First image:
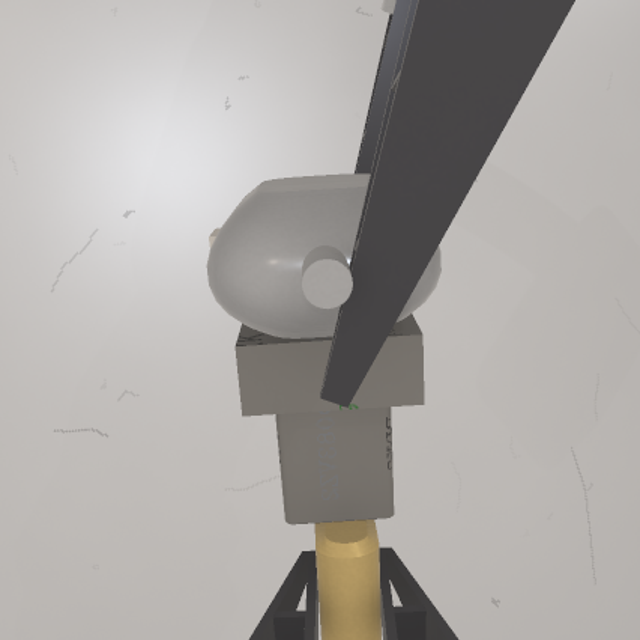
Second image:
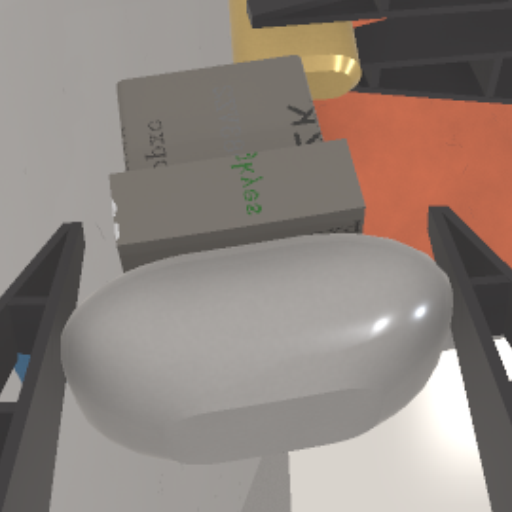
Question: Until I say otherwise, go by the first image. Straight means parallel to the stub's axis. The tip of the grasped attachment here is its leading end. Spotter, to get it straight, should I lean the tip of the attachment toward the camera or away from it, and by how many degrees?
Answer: Toward the camera, 5.8°
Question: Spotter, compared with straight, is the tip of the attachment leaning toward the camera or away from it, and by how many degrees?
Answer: Away from the camera, 5.8°
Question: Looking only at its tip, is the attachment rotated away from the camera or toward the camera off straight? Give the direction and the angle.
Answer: Away from the camera, 5.8°
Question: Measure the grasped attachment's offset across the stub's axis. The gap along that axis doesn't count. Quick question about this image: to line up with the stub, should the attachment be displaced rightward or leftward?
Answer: It should be displaced rightward.
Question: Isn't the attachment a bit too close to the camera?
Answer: No
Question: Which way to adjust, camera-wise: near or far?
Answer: Near.
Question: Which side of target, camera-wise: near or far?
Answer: Far.
